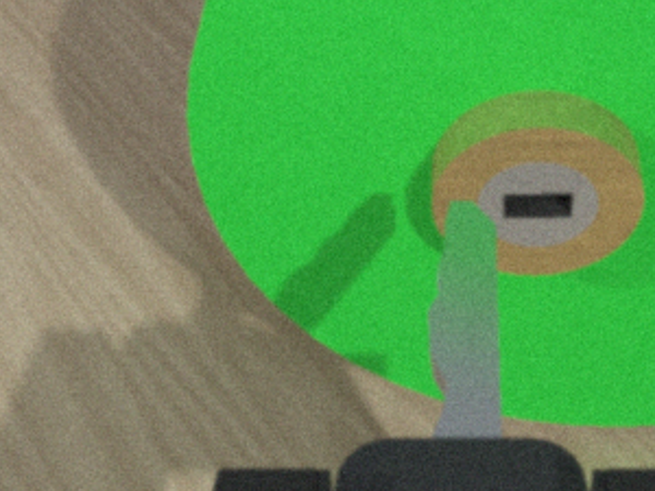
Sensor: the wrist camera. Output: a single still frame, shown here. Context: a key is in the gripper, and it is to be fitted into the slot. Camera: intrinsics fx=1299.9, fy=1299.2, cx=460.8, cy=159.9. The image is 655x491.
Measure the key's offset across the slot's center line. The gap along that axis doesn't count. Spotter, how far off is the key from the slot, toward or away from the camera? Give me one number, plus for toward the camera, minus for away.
+9.0 mm
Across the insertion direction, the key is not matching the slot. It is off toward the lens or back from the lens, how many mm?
Toward the lens, 9.0 mm.
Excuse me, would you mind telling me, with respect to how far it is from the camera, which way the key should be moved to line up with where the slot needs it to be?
Farther from the camera
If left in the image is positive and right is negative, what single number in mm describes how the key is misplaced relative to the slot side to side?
+7.3 mm
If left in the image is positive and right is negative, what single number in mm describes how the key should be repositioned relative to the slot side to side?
-7.3 mm
